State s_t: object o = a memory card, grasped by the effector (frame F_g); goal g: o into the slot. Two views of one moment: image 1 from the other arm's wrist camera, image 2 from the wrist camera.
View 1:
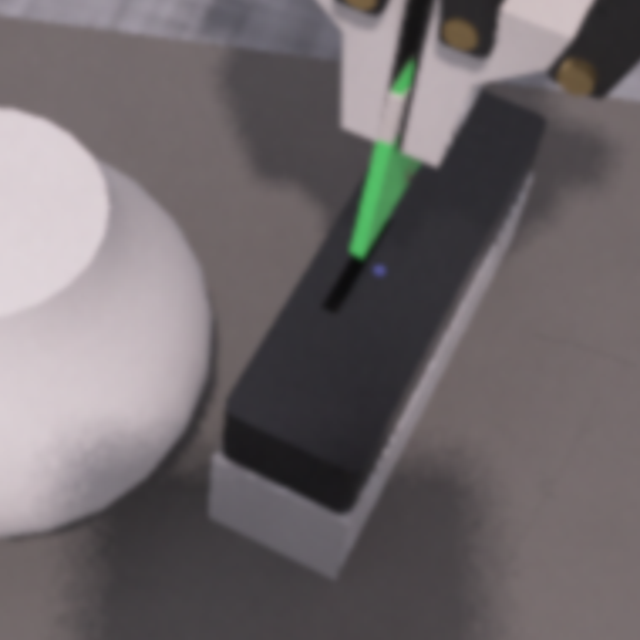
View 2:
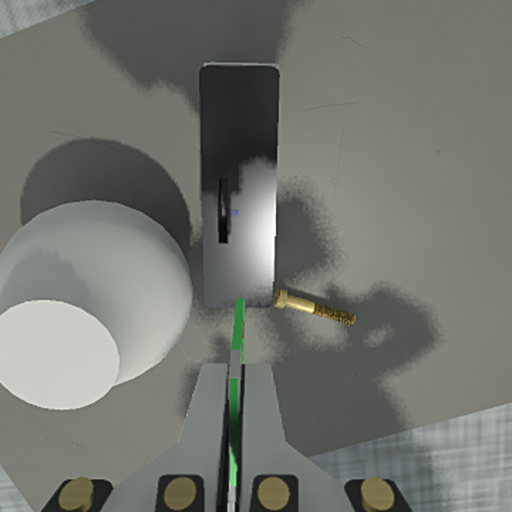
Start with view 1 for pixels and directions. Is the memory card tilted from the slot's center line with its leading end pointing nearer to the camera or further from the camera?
Nearer

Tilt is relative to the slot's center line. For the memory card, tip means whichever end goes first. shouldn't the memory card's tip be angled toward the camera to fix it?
no

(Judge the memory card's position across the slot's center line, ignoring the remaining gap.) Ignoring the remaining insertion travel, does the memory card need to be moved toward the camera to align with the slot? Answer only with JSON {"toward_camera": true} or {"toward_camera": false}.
{"toward_camera": false}

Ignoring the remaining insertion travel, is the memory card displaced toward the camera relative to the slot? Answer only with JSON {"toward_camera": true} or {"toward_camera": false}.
{"toward_camera": true}

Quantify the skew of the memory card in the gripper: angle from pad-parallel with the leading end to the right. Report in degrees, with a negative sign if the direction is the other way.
0

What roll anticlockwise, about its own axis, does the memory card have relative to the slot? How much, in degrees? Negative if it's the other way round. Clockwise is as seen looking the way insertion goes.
1
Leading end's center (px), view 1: [386, 206]
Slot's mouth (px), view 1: [357, 261]
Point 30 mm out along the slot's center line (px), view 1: [377, 159]
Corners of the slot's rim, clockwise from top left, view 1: [377, 211], [391, 218], [335, 313], [320, 306]
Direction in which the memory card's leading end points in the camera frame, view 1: [-0.14, 0.64, 0.76]
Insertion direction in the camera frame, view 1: [-0.09, 0.55, 0.83]
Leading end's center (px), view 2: [240, 338]
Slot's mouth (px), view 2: [222, 212]
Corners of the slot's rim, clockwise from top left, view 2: [218, 179], [226, 179], [227, 243], [218, 243]
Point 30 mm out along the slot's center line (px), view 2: [214, 250]
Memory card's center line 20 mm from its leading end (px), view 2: [237, 390]
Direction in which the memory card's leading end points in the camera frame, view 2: [0.00, -0.16, 0.99]
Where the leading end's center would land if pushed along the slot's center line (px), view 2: [245, 259]
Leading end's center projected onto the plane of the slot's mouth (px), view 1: [353, 356]
